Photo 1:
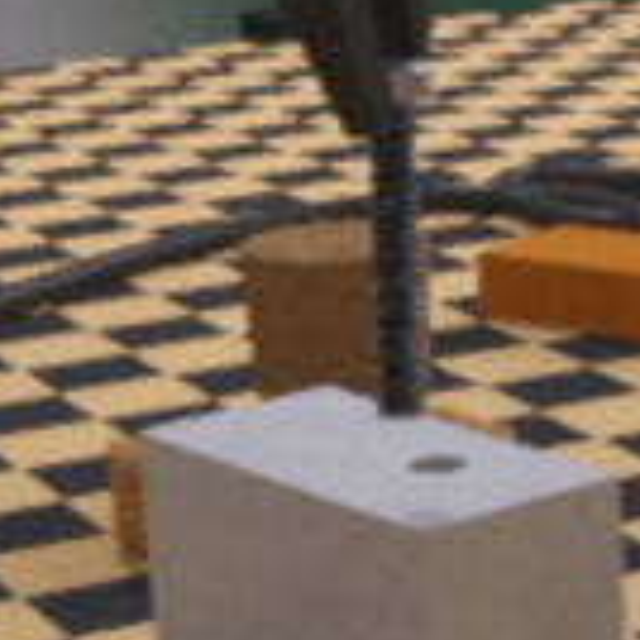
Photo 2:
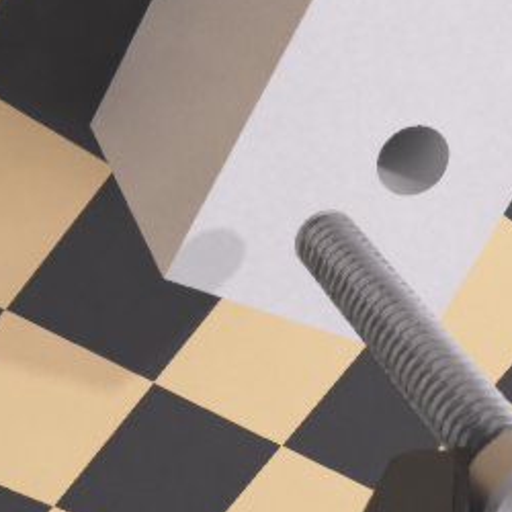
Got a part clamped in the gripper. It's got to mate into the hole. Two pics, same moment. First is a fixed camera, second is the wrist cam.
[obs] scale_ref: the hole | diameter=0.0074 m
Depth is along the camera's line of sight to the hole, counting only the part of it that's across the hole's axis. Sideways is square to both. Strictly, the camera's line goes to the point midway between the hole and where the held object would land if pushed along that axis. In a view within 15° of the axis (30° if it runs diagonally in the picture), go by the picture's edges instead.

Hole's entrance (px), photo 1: (436, 464)
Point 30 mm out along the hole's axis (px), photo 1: (422, 220)
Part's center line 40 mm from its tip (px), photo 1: (390, 70)
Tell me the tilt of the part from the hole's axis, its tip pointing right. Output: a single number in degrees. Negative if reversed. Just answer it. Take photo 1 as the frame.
-1.6
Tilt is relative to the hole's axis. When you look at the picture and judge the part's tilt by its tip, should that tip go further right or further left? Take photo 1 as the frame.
The tip should go further right.
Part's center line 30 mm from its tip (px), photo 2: (476, 425)
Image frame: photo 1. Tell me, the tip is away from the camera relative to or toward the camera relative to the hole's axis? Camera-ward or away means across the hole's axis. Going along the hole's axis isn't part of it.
Toward
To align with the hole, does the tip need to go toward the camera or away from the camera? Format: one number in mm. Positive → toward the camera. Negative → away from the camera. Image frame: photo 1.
-11.4
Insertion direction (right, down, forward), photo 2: [-0.41, -0.55, 0.72]
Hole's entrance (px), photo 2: (413, 161)
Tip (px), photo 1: (401, 415)
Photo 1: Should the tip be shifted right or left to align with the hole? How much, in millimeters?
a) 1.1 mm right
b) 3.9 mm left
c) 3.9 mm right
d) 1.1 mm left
c
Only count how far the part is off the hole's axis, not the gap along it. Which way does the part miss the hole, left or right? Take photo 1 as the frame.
left
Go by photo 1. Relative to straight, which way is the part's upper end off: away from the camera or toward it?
Its upper end is off away from the camera.
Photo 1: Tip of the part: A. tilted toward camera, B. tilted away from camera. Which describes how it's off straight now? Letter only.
A
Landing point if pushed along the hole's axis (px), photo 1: (405, 494)
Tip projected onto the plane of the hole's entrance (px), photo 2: (292, 189)
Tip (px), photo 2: (324, 237)
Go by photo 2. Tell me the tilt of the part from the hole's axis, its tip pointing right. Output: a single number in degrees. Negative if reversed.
-3.2
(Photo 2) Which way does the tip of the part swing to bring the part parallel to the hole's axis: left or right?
Right
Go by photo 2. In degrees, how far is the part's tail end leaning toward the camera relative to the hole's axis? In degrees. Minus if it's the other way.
-2.0
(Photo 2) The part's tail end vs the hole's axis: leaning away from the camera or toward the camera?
Away
